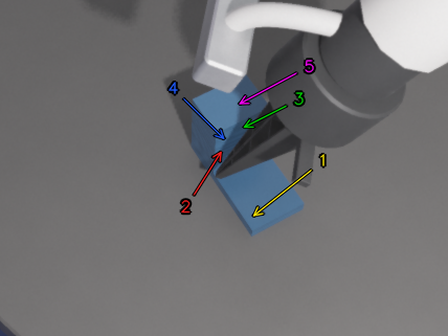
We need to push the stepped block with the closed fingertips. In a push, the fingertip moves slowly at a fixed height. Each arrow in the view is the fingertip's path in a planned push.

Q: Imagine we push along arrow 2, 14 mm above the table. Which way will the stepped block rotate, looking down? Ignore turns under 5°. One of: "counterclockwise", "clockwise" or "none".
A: clockwise
